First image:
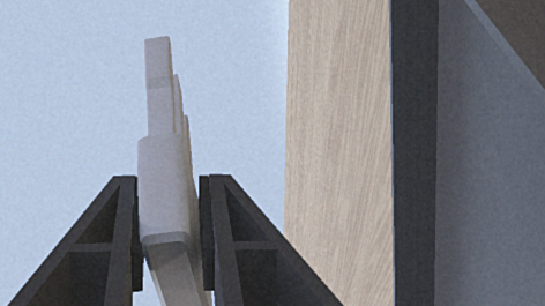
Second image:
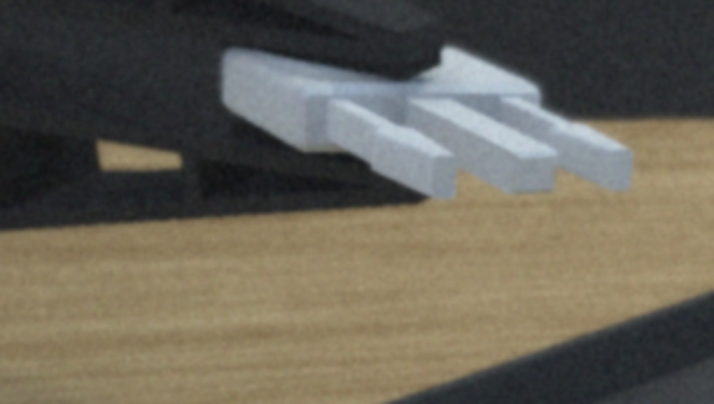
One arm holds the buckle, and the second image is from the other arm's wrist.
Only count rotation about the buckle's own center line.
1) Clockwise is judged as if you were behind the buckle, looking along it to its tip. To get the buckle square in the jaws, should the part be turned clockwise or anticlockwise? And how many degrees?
9.0 degrees clockwise
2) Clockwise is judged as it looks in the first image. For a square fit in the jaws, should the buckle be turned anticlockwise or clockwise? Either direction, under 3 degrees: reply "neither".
Clockwise
